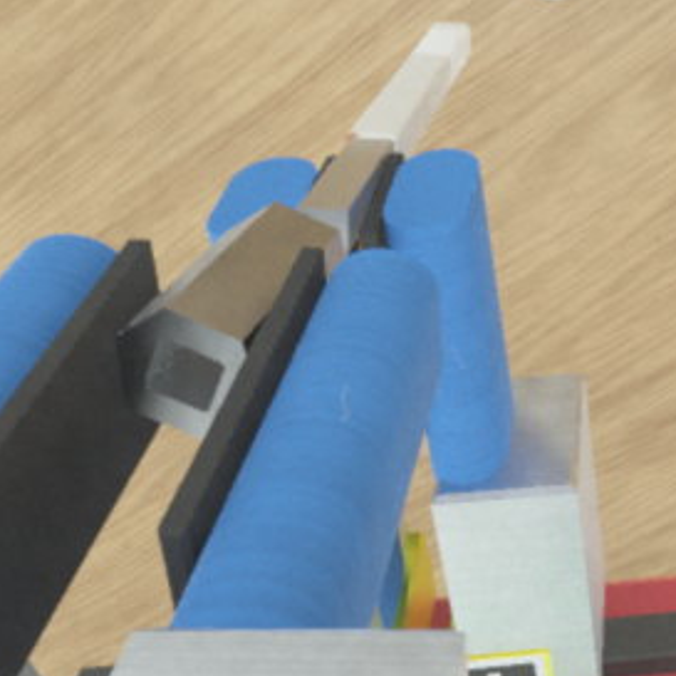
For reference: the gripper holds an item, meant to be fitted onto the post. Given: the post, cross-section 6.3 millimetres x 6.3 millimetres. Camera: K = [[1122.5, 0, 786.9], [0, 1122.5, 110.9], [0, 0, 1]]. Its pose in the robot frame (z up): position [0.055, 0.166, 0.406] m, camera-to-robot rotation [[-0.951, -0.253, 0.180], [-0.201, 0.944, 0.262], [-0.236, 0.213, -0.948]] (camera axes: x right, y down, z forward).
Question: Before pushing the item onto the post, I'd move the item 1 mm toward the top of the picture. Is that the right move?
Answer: Not yet. That move goes the wrong way. Swing the item's rear end 11° to the right and 7° toward the top of the picture, pivoting on its leading end. Roll it 22° anticlockwise, as seen from its rear end. Move the item 1 mm toward the bottom of the picture. Then push it straight on.
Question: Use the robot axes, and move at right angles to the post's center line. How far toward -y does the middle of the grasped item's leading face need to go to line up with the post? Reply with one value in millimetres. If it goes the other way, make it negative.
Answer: -1
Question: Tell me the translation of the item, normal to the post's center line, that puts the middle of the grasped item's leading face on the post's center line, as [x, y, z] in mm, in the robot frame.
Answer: [-0.7, 1.1, -0.2]
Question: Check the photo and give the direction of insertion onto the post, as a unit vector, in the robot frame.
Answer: [0.37, 0.02, -0.93]
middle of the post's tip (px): [321, 232]
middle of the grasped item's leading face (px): [291, 259]
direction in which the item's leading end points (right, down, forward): [0.06, -0.38, 0.92]
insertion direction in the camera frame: [-0.14, -0.27, 0.95]
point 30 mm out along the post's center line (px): [246, 343]
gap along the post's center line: 11 mm
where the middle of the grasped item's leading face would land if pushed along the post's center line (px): [316, 224]
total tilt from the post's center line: 13°
